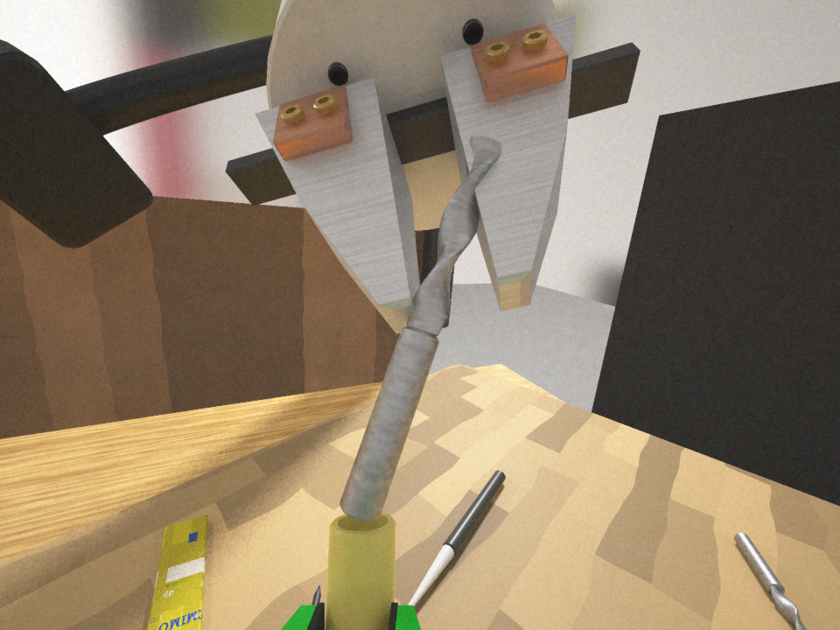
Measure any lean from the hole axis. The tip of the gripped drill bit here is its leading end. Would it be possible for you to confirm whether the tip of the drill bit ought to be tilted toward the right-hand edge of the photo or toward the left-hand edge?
It ought to be tilted toward the right-hand edge.
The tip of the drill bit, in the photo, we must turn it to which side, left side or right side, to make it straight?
right
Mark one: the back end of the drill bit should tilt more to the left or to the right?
left
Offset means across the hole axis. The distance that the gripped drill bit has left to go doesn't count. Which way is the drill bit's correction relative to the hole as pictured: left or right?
Right
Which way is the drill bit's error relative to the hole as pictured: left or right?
Left
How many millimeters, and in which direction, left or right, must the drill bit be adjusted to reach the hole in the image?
0.9 mm, right
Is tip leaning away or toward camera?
away
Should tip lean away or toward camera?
toward
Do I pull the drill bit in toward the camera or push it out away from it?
Push it out away from the camera, 7.4 mm.
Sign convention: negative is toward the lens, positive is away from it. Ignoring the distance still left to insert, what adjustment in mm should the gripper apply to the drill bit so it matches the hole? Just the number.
7.4
